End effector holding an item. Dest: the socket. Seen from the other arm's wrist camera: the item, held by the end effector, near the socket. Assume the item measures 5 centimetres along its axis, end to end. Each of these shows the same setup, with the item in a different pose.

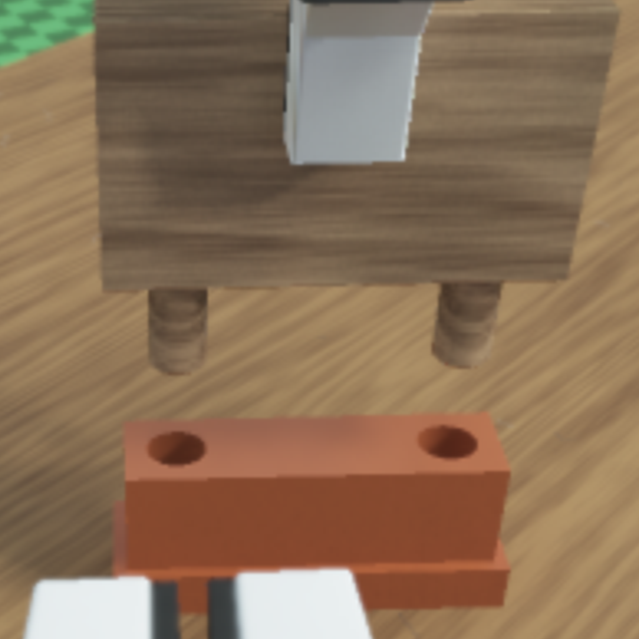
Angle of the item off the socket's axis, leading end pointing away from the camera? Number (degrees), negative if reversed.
0.0
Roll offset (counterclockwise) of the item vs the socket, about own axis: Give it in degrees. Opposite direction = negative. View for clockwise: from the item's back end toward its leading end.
0.0
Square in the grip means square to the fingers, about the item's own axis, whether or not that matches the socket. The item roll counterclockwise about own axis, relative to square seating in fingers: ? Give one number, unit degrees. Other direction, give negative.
0.0
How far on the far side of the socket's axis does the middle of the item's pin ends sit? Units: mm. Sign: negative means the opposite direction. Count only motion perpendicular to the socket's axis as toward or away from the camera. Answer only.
0
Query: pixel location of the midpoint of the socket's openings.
x=311, y=445
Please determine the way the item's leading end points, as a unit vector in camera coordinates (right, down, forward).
[0.02, 0.77, 0.64]

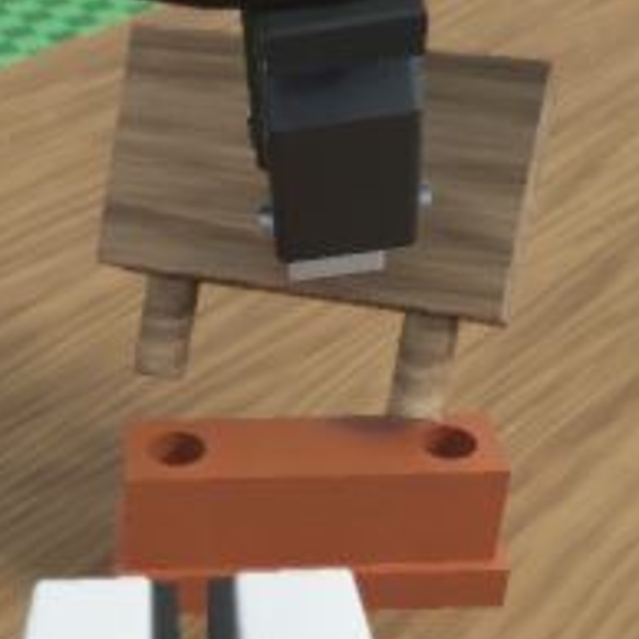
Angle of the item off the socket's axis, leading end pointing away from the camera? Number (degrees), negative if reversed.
-31.3
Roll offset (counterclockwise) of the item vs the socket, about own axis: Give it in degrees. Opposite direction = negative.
-23.0
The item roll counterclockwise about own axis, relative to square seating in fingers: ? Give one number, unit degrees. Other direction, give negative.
-35.9
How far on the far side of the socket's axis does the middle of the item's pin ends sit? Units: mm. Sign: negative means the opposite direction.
+9
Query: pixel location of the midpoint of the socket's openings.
x=311, y=445
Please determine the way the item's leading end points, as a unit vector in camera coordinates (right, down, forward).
[-0.16, 0.97, 0.17]
